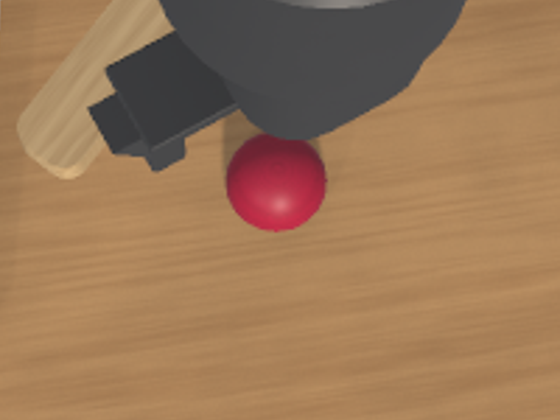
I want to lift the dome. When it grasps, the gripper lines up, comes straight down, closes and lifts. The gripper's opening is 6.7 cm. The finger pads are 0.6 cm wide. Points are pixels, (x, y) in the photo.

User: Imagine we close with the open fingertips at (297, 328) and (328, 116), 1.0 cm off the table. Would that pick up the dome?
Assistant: No.
